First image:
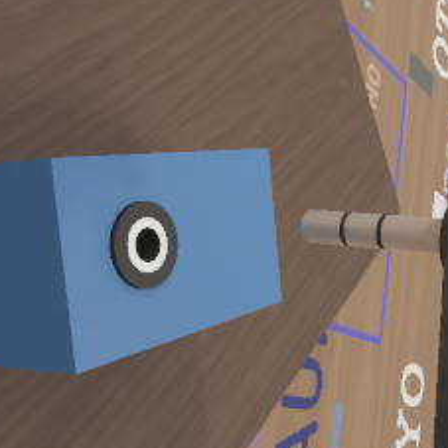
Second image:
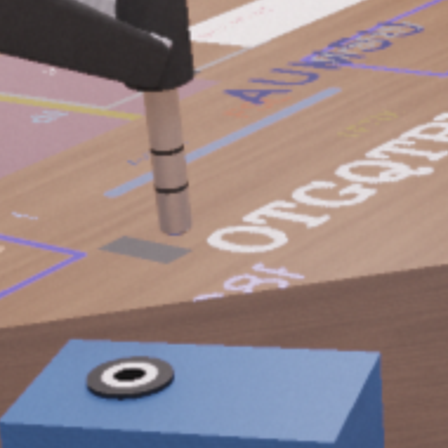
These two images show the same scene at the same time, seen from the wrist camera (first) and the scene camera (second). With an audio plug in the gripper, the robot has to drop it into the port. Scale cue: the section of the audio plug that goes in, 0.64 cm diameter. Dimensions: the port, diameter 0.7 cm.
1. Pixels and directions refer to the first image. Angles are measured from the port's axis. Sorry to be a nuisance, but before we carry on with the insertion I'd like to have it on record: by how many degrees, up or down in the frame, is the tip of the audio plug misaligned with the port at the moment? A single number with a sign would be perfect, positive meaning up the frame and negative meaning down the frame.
+5°

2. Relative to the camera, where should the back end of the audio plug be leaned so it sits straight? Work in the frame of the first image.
Toward the camera

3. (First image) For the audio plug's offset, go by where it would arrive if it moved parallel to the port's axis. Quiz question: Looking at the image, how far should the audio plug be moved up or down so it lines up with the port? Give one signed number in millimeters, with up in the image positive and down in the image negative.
-3 mm

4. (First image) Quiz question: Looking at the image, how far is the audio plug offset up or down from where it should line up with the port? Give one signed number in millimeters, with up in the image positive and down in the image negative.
+3 mm

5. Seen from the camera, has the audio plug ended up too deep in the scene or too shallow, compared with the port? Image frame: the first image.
Too deep

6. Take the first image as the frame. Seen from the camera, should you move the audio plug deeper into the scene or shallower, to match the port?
Shallower
